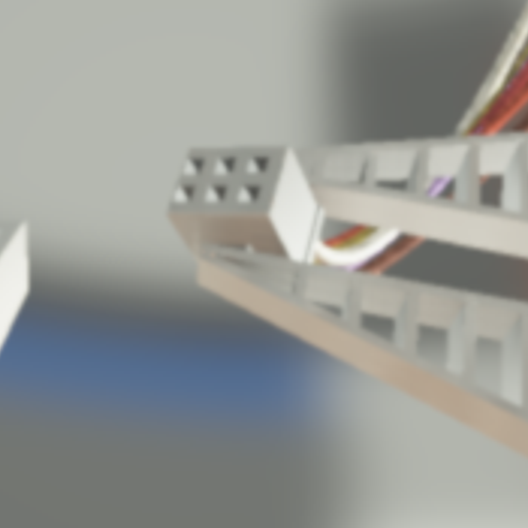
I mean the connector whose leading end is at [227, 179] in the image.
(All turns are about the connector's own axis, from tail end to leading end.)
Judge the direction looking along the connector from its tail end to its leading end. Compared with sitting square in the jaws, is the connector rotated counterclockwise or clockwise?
Counterclockwise

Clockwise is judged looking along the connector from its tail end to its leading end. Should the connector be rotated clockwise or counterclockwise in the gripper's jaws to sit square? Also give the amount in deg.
Clockwise, 5°

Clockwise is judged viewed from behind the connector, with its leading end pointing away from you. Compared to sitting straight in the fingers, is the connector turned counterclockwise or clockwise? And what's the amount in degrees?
Counterclockwise, 5°

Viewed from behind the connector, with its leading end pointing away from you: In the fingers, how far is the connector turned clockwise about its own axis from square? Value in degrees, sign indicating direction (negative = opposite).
-5
